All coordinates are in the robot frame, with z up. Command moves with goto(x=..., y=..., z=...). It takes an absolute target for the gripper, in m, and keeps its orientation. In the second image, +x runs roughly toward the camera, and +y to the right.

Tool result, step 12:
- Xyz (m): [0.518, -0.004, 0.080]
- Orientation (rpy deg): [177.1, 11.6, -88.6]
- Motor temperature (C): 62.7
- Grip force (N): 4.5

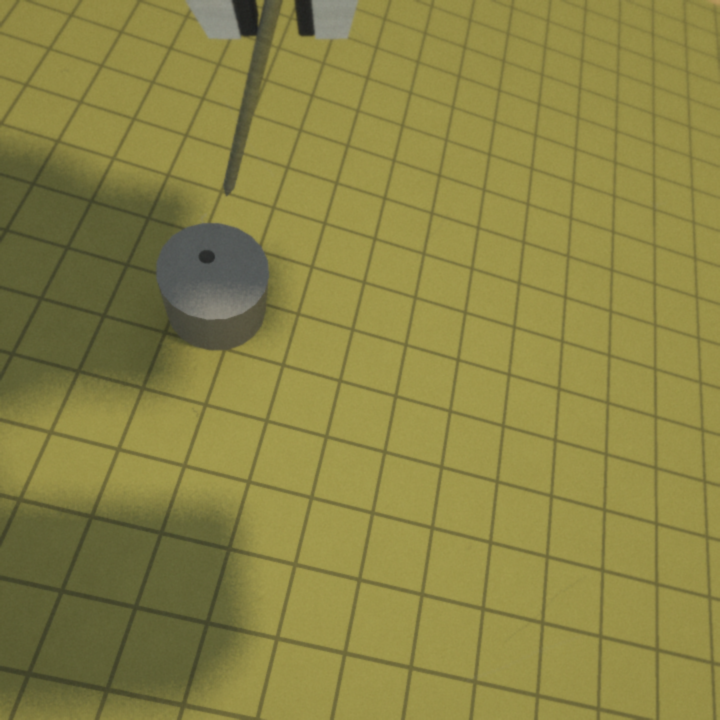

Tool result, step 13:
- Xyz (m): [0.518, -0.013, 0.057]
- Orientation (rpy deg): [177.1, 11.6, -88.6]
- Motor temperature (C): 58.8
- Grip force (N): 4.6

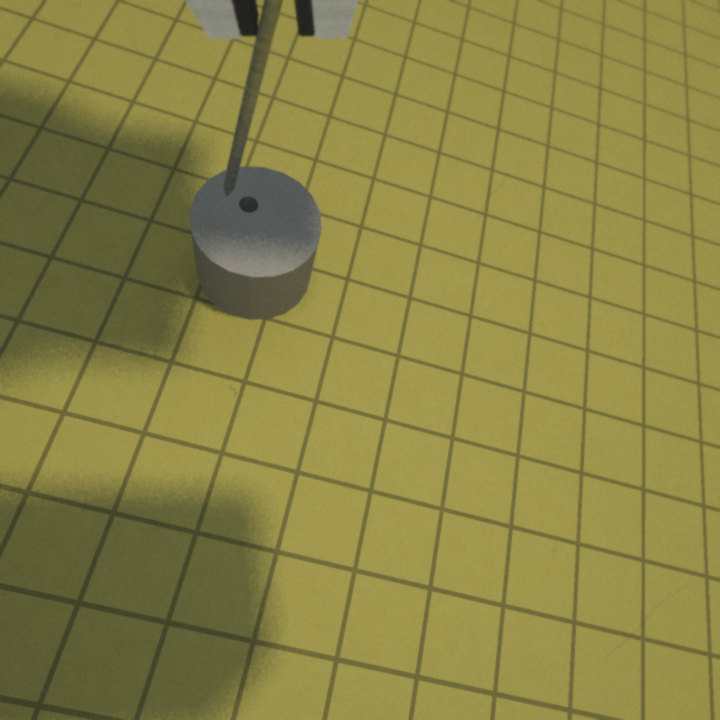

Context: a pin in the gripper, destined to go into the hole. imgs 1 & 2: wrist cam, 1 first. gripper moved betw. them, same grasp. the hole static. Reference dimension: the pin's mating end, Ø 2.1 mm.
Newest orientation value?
[177.1, 11.6, -88.6]

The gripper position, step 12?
[0.518, -0.004, 0.080]

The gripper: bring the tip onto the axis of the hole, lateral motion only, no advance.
goto(x=0.517, y=-0.009, z=0.057)

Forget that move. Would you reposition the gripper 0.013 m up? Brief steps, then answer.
Now at [0.518, -0.013, 0.057]
Move by [0.000, 0.000, 0.013]
x: 0.518 + 0.000 = 0.518
y: -0.013 + 0.000 = -0.013
z: 0.057 + 0.013 = 0.070
So: goto(x=0.518, y=-0.013, z=0.070)
